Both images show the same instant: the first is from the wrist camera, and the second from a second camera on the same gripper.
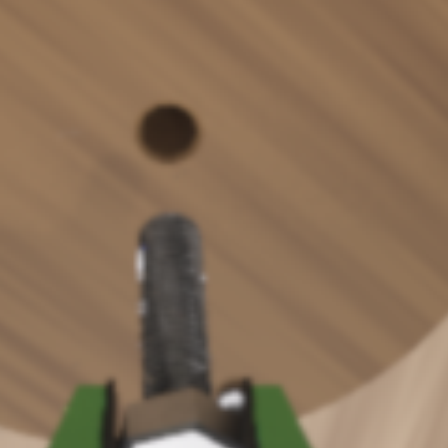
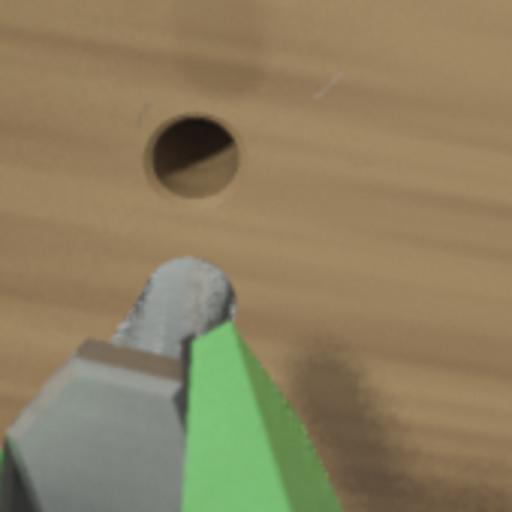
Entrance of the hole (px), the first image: [168, 132]
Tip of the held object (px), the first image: [169, 235]
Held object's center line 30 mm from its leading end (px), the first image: [178, 416]
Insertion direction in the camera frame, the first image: [0.01, -0.57, 0.82]
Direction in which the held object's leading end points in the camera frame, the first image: [-0.02, -0.73, 0.69]
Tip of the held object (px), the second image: [190, 301]
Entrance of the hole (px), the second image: [195, 161]
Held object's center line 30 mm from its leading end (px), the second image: [128, 423]
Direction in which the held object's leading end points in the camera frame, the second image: [0.19, -0.31, 0.93]
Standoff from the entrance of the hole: 31.2 mm
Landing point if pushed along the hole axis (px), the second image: [193, 159]
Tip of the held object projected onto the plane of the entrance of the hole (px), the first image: [168, 134]
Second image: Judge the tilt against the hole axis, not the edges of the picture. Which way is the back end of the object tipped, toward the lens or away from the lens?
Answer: Toward the lens
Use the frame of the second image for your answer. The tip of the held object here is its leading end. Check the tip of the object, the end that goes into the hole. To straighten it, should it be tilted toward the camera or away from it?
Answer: Toward the camera
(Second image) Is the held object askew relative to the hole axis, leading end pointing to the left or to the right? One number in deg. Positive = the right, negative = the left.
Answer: 8
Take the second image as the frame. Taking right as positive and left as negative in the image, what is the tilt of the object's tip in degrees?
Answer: 8°
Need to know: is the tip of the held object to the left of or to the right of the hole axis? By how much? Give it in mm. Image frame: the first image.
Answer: 0.0 mm
